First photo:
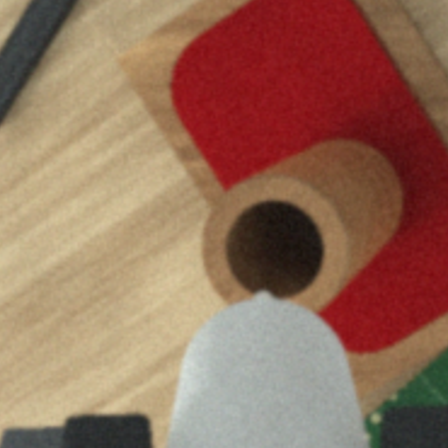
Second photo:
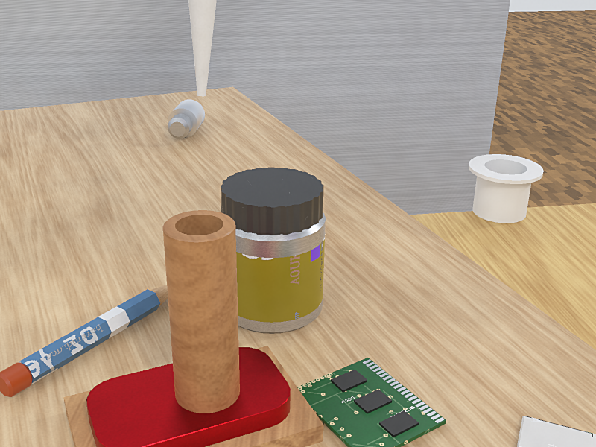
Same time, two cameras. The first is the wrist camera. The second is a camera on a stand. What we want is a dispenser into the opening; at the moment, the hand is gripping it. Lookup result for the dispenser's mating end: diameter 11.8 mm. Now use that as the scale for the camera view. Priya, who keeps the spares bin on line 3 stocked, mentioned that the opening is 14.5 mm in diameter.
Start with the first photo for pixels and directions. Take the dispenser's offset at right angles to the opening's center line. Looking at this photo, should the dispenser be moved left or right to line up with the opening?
It should be moved left.

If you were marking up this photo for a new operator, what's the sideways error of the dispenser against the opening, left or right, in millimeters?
Right, 5.9 mm

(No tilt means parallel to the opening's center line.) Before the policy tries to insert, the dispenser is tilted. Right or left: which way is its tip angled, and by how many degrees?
Left, 12 degrees

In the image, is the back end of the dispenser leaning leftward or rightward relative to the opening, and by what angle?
Rightward, 12°

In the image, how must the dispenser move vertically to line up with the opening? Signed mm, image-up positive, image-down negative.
+0.8 mm
